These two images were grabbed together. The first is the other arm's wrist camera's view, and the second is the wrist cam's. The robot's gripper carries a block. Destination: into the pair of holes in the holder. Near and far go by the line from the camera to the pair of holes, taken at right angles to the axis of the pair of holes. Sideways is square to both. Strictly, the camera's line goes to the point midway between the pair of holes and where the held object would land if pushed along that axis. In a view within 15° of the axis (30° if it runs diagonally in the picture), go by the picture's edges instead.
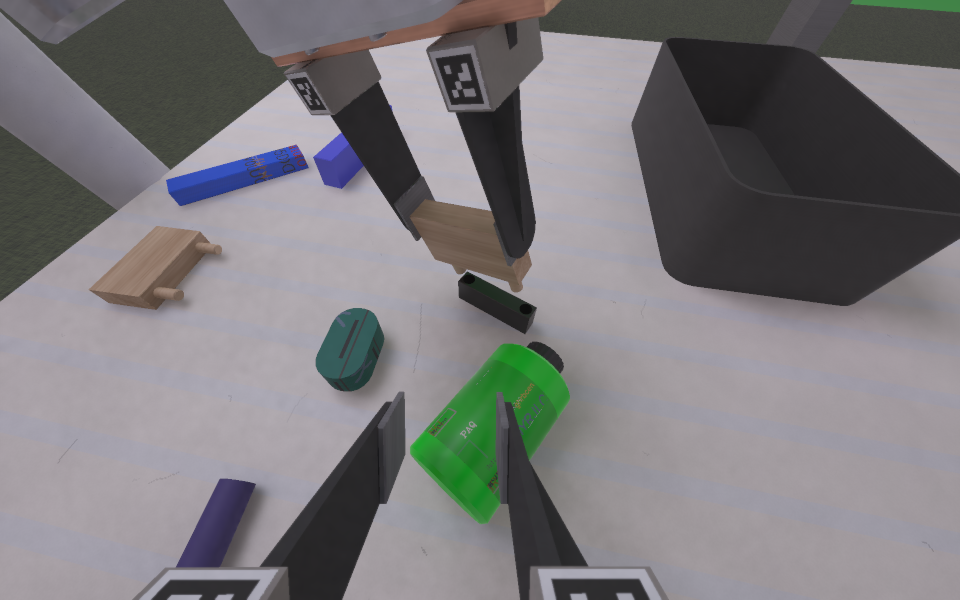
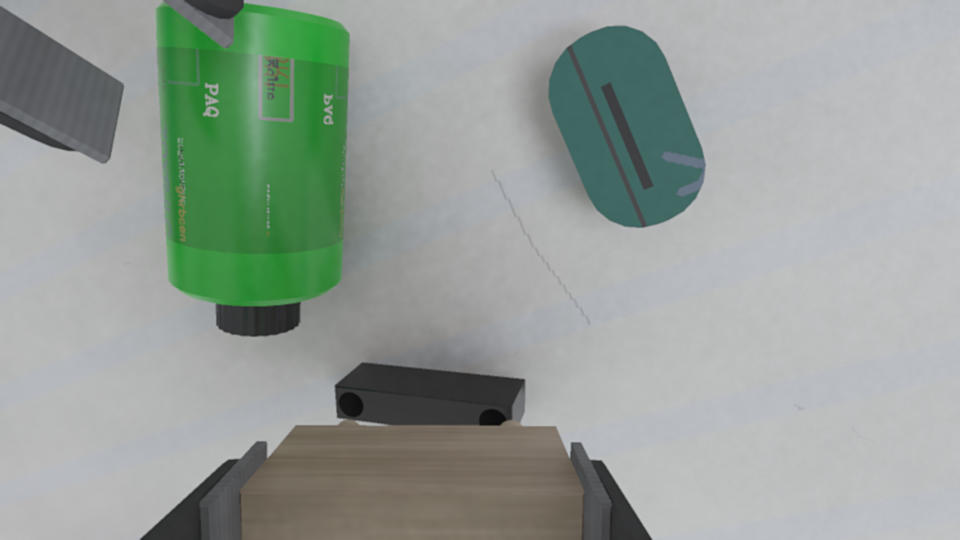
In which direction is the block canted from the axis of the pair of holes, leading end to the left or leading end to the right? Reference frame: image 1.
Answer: Right
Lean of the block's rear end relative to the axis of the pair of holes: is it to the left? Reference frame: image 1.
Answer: Yes
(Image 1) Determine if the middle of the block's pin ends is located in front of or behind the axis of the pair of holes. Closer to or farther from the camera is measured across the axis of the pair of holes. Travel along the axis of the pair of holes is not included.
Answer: Behind
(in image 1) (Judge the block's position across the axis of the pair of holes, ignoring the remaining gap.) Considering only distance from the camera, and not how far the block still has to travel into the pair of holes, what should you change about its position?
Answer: Move it closer to the camera
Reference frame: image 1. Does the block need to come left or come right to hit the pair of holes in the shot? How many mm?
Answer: Right, 6.3 mm
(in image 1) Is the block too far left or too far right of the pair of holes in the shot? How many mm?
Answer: Left, 6.3 mm
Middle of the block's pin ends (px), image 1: (487, 278)
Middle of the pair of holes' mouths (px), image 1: (496, 293)
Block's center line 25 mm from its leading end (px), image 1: (475, 250)
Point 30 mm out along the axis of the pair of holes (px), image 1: (500, 261)
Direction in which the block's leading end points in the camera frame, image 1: [0.30, 0.58, 0.76]
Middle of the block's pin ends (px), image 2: (430, 432)
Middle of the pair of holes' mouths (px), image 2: (419, 413)
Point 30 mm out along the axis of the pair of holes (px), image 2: (373, 471)
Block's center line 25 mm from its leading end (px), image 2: (423, 472)
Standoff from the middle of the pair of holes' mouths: 10.3 mm
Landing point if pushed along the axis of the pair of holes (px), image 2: (443, 414)
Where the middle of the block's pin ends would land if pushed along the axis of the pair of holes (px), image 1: (487, 289)
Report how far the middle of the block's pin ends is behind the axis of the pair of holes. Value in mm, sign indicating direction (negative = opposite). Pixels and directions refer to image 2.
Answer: -4.2
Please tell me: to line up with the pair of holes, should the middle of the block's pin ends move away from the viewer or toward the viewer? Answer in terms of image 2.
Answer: Away
